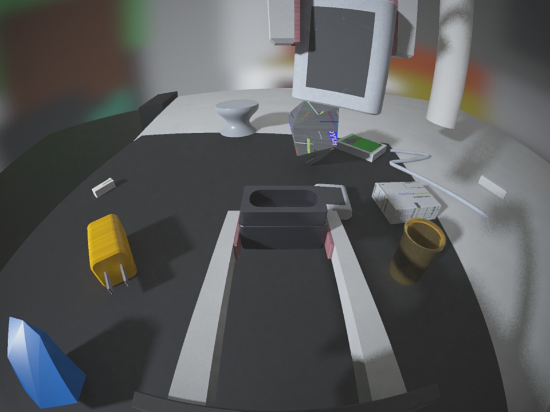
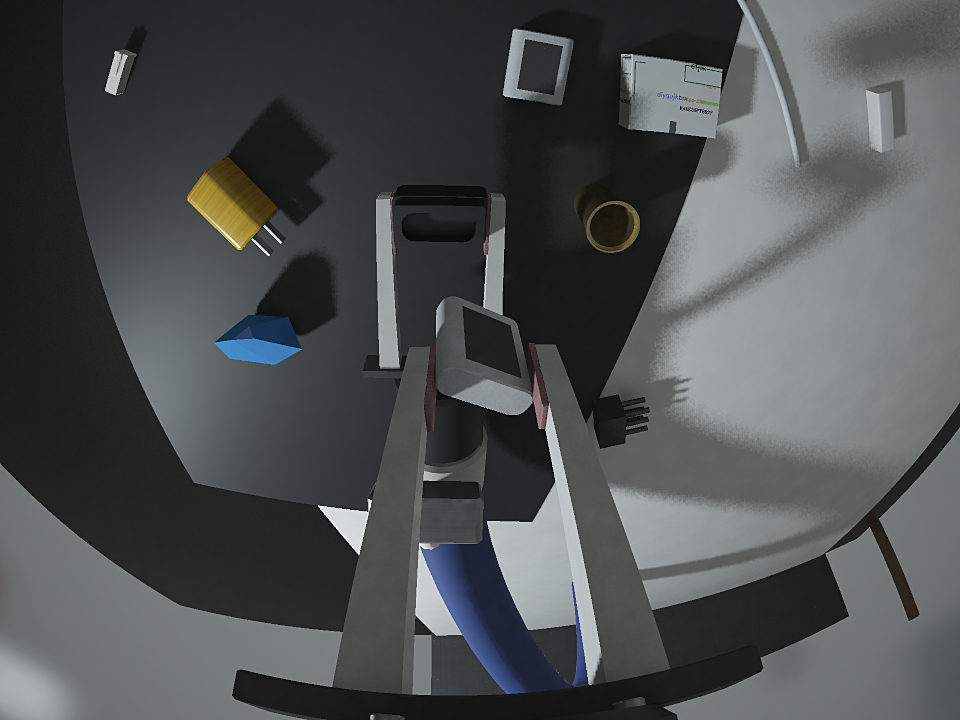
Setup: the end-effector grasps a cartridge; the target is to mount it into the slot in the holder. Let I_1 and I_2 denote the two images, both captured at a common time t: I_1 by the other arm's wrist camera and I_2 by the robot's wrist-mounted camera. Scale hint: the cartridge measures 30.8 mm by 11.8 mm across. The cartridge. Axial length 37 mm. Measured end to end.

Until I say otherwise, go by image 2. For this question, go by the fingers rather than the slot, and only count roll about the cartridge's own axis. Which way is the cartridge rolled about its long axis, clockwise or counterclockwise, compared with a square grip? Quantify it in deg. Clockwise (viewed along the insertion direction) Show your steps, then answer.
Across its leading end, its midline runs from x=440, y=305 to x=512, y=333
Square in the fingers, that would run from x=436, y=321 to x=518, y=318
So it's rolled about 29° clockwise
Final answer: clockwise, 29 degrees

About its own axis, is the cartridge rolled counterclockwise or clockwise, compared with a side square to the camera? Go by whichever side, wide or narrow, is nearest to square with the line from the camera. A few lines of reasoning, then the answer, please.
Across its leading end, its midline runs from x=440, y=305 to x=512, y=333
Square to the camera, that would run from x=437, y=324 to x=518, y=315
So it's rolled about 34° clockwise
Final answer: clockwise

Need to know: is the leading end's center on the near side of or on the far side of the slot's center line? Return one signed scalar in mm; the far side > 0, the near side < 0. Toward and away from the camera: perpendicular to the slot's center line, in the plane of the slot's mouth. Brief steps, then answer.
Image 2: leading end at x=477, y=319, slot at x=438, y=227
Image 1: leading end at x=336, y=103, slot at x=283, y=197
Let g be the gap along the axis, d the offset away from image 2's camera, and s the offset to the right in image 2
s ≈ 16.6 mm
In image 2 it looks 30.8 mm out along the axis: 0.41 g + 0.91 d - 0.1 s = 30.8
In image 1 it looks 32.5 mm out along the axis: 0.8 g - 0.6 d + 0.02 s = 32.5
Solving: g = 50.1 mm, d = 13.1 mm
Final answer: 13.1

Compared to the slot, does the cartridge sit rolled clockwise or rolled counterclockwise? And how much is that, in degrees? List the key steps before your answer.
Across its leading end, its midline runs from x=440, y=305 to x=512, y=333
Matched to the slot, that would run from x=436, y=319 to x=518, y=319
So it's rolled about 26° clockwise
Final answer: clockwise, 26 degrees

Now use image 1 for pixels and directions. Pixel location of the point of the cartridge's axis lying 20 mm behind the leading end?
x=343, y=46

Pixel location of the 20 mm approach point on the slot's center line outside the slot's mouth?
x=284, y=161

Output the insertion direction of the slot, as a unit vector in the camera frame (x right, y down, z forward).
[0.00, 0.78, 0.63]

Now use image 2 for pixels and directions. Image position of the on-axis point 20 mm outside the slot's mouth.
x=436, y=247

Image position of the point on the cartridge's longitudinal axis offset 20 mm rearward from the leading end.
x=482, y=356

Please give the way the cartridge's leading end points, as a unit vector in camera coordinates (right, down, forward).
[-0.07, -0.66, 0.75]

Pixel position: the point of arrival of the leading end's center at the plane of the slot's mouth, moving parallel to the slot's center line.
x=474, y=254

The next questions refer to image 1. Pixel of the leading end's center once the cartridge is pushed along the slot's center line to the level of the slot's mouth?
x=321, y=215
